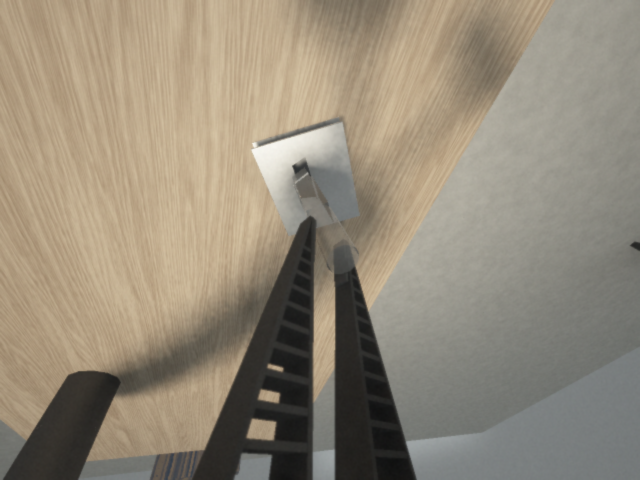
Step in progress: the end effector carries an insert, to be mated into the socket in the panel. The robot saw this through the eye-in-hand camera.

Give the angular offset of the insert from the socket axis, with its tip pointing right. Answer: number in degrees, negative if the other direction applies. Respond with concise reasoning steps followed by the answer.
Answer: Tip at (301, 181)
50 mm back along its center line: (318, 214)
If it were straight, that would be at (306, 211)
The difference has a component of 11.7 px right
At about 1.41 px/mm, that's 11.7 / 1.41 = 8.3 mm
Its tail end leans asin(8.3 / 50) = 10° that way, so its tip points left
Answer: -10

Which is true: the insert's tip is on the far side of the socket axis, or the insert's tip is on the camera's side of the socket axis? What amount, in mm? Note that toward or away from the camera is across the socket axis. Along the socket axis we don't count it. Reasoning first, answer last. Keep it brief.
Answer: Tip at (301, 181), socket at (301, 171)
Gap along the axis ≈ 4.0 mm
Pushed straight in, it lands at (301, 179)
Its miss has a component of 7.2 px away from the camera
Scale that way ≈ 1.1 px/mm
Offset = 7.2 / 1.1 = 6.5 mm
Answer: far side, 6.5 mm

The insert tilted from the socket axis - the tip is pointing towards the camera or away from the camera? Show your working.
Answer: Tip at (301, 181)
50 mm back along its center line: (318, 214)
If it were straight, that would be at (306, 211)
The difference has a component of 5.2 px away from the camera
At about 1.21 px/mm, that's 5.2 / 1.21 = 4.3 mm
Its tail end leans asin(4.3 / 50) = 5° that way, so its tip points towards the camera
Answer: towards

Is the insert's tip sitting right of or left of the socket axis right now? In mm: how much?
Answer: left, 1.8 mm

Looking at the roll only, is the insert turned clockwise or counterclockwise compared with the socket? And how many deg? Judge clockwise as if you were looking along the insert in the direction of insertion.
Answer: counterclockwise, 1 degree
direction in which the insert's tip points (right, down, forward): [-0.32, -0.64, 0.70]
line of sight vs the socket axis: 23 degrees
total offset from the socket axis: 6.8 mm
